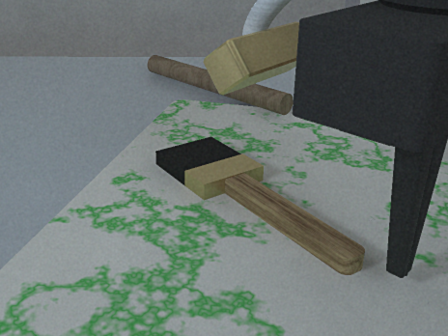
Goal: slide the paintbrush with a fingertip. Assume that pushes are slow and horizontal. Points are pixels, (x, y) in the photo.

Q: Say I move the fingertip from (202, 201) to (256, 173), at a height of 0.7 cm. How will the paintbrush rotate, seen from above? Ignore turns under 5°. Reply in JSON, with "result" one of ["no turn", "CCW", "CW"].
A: {"result": "CCW"}
